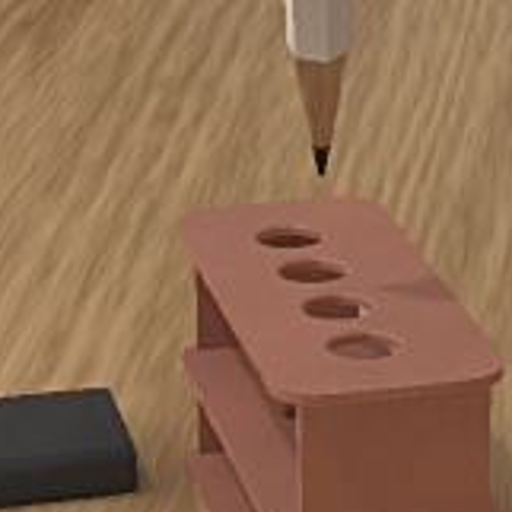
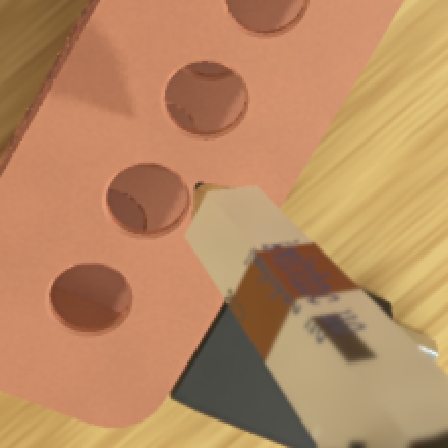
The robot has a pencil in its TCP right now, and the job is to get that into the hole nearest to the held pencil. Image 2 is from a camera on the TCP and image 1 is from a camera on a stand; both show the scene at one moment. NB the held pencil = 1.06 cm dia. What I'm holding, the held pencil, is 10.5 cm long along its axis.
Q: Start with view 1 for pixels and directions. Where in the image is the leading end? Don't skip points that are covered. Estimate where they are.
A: x=321, y=174

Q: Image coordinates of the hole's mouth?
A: x=337, y=306

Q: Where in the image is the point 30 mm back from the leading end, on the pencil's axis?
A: x=319, y=8

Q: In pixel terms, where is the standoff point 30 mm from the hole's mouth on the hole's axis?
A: x=337, y=123

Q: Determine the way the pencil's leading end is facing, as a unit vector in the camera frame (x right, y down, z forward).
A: [0.07, 0.69, 0.72]

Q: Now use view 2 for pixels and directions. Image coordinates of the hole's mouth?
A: x=205, y=100

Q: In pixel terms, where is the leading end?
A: x=199, y=186

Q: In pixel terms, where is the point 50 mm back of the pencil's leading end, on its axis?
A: x=287, y=295

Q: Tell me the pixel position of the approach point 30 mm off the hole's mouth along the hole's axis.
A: x=195, y=189

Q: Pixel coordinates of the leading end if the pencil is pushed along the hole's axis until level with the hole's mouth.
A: x=205, y=124

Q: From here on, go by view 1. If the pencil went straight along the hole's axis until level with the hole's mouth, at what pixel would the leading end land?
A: x=322, y=300

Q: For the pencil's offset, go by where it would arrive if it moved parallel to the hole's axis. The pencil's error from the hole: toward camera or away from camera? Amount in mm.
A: Away from camera, 2.8 mm.

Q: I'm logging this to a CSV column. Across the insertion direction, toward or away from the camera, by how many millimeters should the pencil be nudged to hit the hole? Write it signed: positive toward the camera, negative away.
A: 2.8

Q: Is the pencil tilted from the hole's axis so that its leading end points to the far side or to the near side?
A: far side

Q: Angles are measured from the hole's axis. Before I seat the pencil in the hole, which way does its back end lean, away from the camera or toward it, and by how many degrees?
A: Toward the camera, by 17 degrees.

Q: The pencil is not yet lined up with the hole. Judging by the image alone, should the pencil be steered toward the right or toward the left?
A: Toward the right

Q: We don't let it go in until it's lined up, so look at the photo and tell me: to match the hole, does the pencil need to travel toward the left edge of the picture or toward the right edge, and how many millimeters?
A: Toward the right edge, 2.5 mm

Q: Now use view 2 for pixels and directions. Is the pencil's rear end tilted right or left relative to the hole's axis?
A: right

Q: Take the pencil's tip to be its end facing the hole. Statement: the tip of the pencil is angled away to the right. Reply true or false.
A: false
